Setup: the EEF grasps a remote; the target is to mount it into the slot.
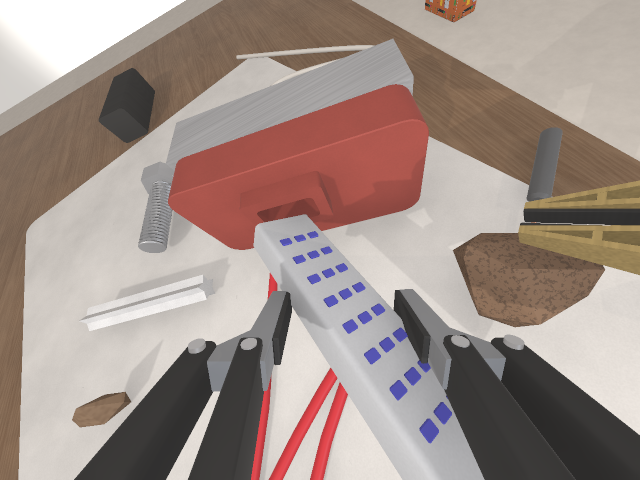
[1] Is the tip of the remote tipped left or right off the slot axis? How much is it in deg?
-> 27° left
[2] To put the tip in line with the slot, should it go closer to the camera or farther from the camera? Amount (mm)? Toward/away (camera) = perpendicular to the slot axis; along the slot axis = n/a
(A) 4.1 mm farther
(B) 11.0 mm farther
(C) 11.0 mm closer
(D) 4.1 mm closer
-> D
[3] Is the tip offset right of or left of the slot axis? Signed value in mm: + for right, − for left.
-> -5.1
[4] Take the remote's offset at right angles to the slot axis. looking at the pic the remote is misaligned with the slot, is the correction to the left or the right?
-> to the right
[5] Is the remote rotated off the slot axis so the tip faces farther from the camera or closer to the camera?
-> Farther
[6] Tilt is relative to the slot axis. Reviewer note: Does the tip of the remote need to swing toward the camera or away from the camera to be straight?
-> The tip needs to swing 13° toward the camera.
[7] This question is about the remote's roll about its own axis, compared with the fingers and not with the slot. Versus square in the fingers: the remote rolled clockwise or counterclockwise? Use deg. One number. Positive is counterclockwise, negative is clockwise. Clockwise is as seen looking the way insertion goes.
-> -19
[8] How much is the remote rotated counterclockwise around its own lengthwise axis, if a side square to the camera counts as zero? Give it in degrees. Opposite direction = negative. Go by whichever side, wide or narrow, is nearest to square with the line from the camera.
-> -35
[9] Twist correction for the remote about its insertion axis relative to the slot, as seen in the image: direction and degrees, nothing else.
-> counterclockwise 37°
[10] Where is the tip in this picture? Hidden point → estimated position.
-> x=280, y=230
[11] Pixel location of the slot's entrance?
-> x=289, y=213
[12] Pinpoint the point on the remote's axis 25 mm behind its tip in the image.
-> x=304, y=261
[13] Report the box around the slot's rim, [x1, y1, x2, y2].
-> [254, 196, 321, 228]
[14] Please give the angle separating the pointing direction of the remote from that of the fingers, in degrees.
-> 48
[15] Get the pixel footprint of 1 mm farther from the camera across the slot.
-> 1.0
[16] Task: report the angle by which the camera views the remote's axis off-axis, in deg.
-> 51
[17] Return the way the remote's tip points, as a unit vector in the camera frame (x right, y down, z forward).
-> [-0.56, -0.64, 0.52]
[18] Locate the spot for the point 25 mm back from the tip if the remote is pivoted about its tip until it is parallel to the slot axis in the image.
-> x=282, y=272
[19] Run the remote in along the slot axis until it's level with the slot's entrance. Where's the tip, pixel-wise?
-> x=280, y=218
